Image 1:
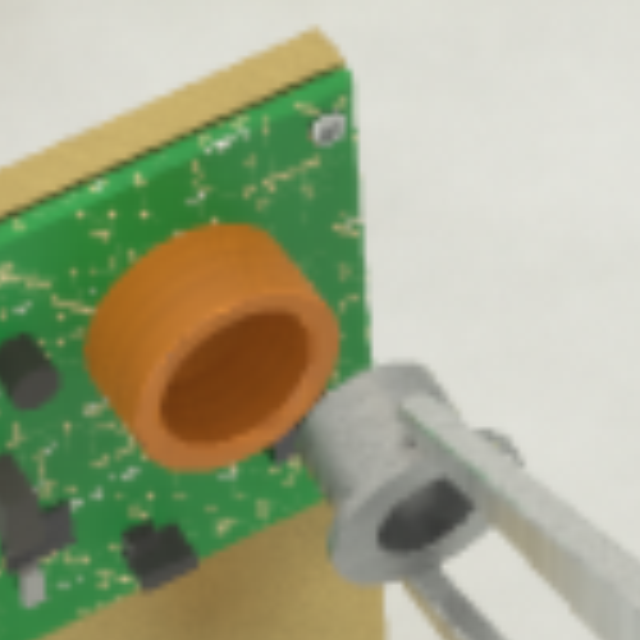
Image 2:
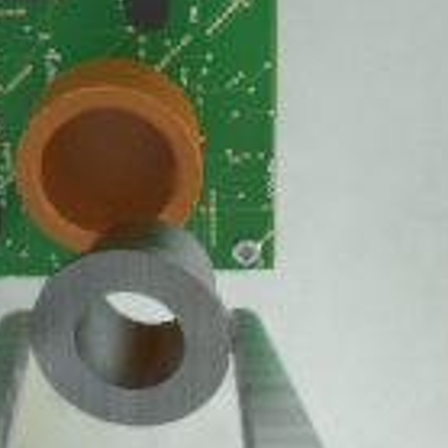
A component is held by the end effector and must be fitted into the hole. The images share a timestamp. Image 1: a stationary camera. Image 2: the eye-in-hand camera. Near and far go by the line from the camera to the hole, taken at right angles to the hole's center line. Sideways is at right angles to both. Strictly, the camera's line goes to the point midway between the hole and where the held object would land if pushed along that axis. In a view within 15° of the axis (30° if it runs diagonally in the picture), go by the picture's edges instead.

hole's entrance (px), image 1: (240, 383)
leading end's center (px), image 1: (365, 415)
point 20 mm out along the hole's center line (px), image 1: (315, 481)
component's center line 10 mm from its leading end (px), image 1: (402, 472)
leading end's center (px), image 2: (148, 279)
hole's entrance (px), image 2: (108, 176)
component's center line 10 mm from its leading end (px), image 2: (137, 314)
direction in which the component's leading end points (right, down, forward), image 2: [0.12, -0.37, 0.92]
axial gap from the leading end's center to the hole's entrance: 18.9 mm
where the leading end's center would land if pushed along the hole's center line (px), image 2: (151, 220)
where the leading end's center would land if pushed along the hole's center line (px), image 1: (292, 323)
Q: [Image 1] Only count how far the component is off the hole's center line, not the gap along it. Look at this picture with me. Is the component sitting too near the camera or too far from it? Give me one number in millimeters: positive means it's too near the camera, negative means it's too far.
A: +3.3 mm
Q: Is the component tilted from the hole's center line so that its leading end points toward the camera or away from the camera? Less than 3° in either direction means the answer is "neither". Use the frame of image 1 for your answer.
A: toward
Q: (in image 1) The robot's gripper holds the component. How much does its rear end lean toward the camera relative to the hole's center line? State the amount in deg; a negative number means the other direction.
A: -6
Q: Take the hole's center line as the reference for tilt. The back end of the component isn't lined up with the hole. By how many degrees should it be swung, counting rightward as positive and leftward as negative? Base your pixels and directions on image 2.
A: +8°
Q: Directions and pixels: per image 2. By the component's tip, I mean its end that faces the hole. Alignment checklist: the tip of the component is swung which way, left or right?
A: right
